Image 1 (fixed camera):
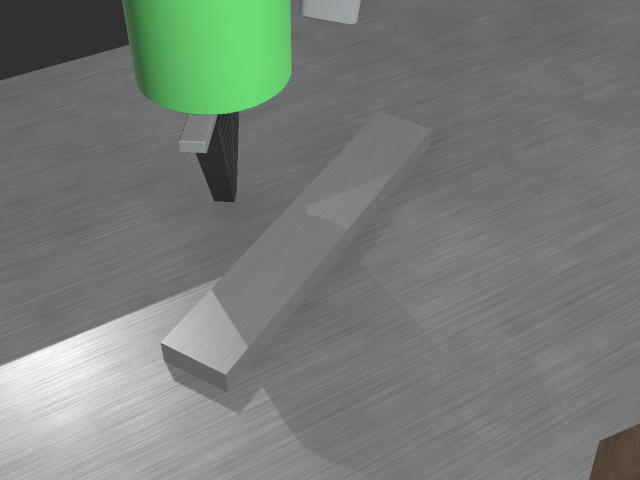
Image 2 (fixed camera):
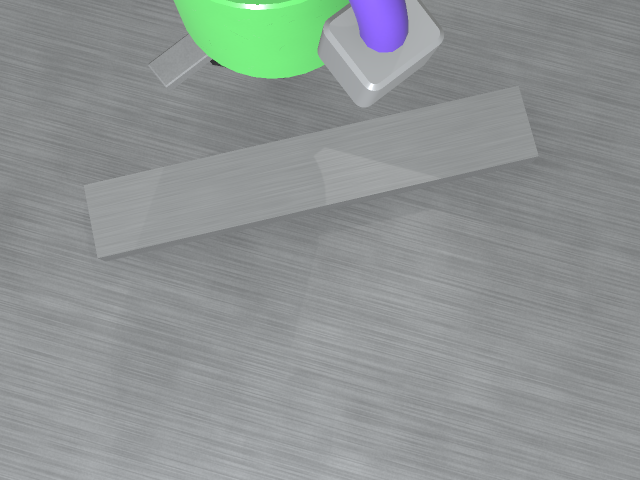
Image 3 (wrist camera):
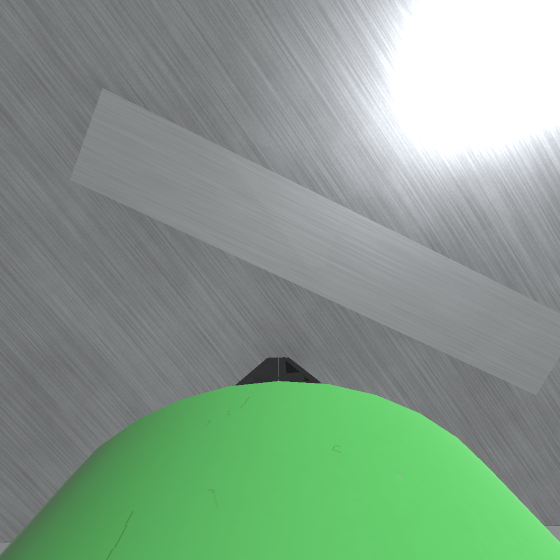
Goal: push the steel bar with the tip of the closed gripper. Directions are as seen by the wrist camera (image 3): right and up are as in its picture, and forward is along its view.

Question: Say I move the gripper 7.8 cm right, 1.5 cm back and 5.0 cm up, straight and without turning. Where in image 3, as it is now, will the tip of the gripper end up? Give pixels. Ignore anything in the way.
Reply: (490, 247)

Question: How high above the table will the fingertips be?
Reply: 1.5 cm

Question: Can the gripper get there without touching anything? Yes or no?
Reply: No

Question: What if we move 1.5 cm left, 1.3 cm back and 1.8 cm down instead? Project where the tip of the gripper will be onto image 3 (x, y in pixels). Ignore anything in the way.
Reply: (239, 428)

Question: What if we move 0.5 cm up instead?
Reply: (278, 358)
